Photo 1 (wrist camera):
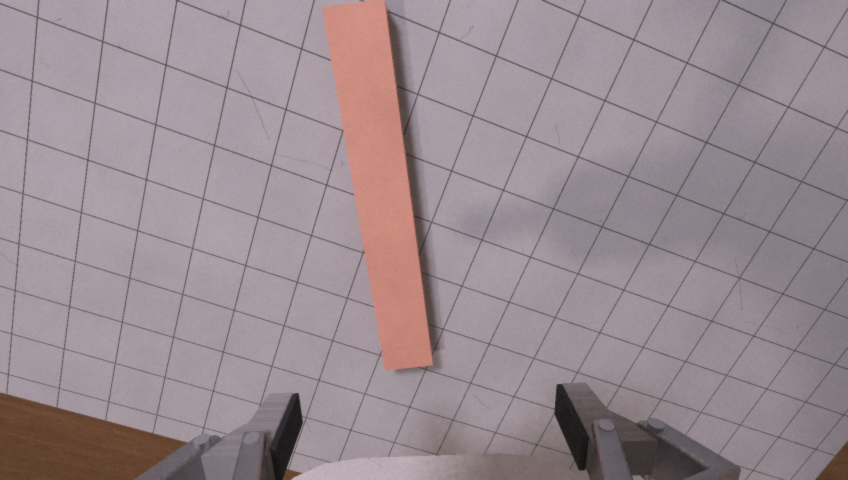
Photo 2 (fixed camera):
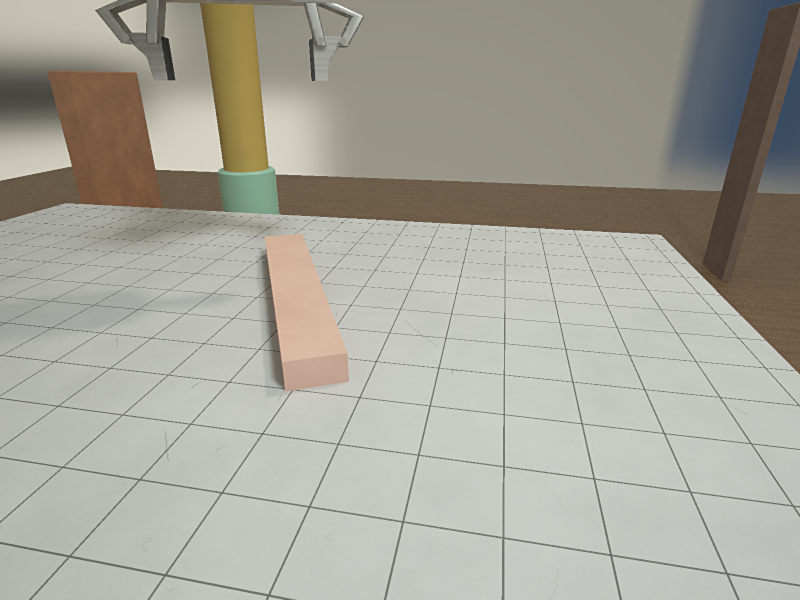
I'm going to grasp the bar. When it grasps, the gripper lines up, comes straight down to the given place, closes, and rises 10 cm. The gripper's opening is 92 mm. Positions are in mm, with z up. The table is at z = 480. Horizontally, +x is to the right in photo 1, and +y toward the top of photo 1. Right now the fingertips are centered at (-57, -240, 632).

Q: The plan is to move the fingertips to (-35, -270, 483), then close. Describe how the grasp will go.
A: A finger hits the bar on the way in.
